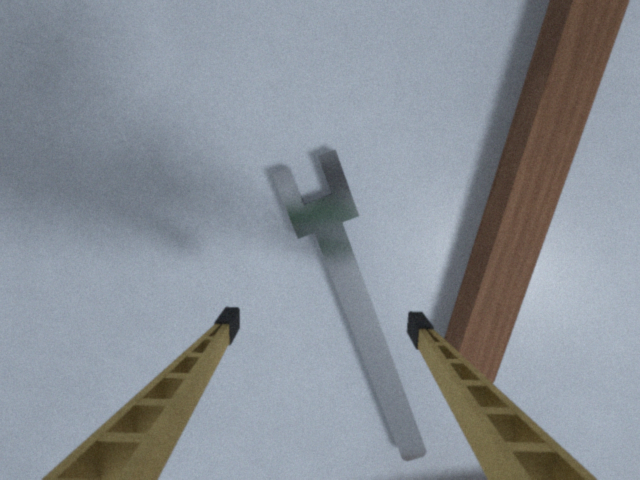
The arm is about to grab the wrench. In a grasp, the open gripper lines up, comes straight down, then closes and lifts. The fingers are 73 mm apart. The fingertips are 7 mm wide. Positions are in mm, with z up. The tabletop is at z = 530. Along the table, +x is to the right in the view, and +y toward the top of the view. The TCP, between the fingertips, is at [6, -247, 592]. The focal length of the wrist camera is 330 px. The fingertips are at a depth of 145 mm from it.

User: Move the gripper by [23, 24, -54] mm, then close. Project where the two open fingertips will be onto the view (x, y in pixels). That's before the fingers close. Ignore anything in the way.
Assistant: [300, 239] and [425, 242]

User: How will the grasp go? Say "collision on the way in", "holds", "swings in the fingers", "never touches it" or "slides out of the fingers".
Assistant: collision on the way in

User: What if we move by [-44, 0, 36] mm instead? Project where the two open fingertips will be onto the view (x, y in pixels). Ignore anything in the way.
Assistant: [80, 364] and [300, 369]
